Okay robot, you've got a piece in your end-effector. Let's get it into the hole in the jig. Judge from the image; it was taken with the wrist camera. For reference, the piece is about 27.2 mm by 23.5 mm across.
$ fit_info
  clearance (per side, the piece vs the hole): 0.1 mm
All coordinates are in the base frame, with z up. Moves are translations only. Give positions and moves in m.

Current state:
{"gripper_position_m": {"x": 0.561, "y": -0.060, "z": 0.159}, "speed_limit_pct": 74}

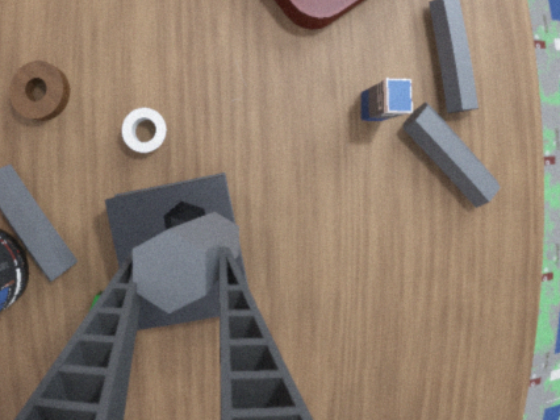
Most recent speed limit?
74%
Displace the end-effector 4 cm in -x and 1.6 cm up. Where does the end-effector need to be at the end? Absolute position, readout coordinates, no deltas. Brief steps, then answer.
Now at {"x": 0.561, "y": -0.060, "z": 0.159}
Move by {"x": -0.040, "y": 0.000, "z": 0.016}
x: 0.561 - 0.040 = 0.521
y: -0.060 + 0.000 = -0.060
z: 0.159 + 0.016 = 0.175
Answer: {"x": 0.521, "y": -0.060, "z": 0.175}
